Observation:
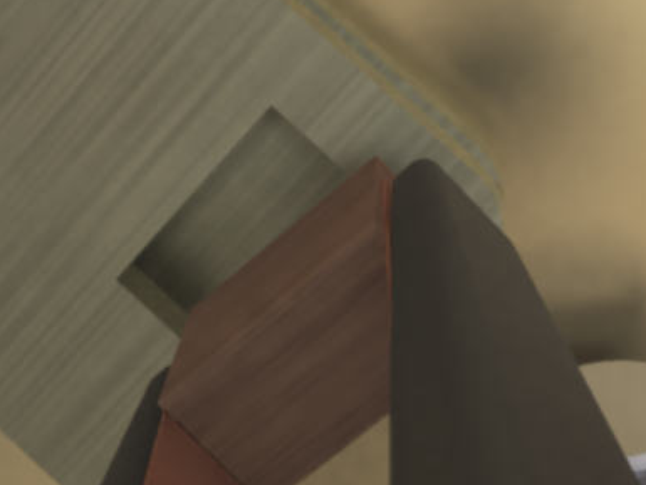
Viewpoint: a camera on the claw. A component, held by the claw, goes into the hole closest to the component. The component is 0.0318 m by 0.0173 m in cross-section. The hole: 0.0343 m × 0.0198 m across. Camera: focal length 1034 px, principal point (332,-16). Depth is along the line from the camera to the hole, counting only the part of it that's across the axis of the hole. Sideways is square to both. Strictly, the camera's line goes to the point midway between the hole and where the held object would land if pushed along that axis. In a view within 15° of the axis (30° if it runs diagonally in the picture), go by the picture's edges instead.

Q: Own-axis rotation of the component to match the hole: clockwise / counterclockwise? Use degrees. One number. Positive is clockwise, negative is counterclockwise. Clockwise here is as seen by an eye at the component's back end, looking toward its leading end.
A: -7
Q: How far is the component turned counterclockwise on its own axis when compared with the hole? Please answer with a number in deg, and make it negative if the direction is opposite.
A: -7
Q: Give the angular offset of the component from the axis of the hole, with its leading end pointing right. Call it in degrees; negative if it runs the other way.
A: -8
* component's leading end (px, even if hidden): (328,278)
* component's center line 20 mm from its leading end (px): (318,370)
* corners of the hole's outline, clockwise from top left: (271,104), (381,204), (220,375), (115,279)
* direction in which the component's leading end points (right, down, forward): [0.05, -0.22, 0.97]
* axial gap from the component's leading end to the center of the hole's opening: 8.7 mm
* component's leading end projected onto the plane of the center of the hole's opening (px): (338,252)
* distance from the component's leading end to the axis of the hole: 12.9 mm
